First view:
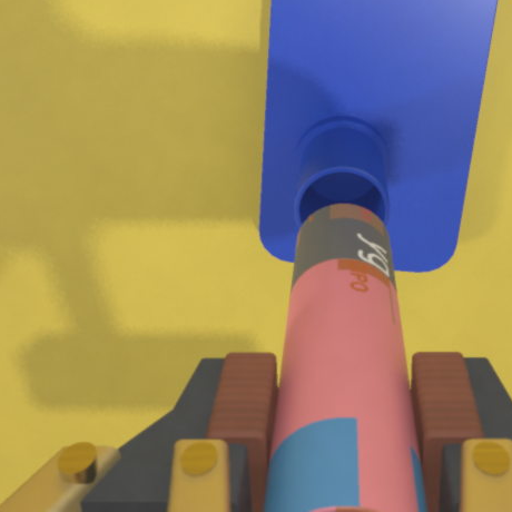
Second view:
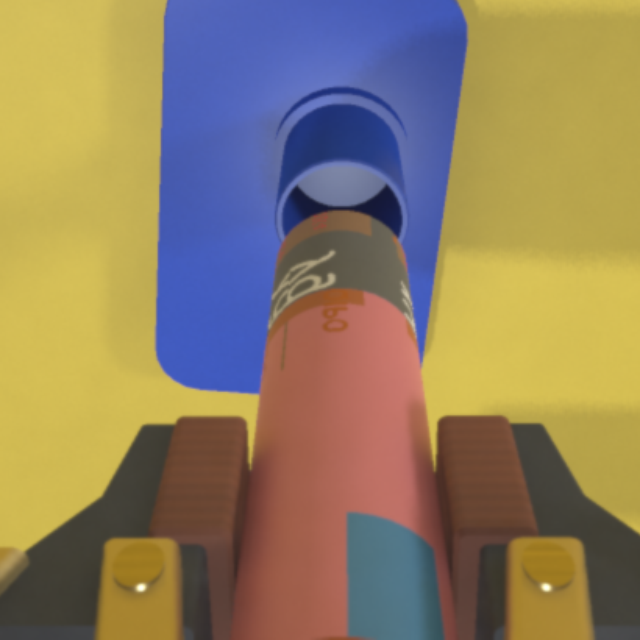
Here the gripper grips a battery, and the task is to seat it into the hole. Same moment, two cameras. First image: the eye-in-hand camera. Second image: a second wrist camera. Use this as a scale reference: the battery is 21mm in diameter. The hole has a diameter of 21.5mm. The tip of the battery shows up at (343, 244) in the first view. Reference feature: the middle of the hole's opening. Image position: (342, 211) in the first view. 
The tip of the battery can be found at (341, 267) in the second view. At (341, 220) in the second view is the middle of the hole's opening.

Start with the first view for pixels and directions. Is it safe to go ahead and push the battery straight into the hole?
Yes. It's lined up and straight, so slide it straight in.
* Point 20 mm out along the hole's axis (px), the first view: (342, 257)
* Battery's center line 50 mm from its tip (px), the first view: (344, 431)
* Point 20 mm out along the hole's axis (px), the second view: (342, 285)
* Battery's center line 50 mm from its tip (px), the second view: (342, 531)
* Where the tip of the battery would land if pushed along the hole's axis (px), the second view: (340, 220)
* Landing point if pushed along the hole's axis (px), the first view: (343, 211)
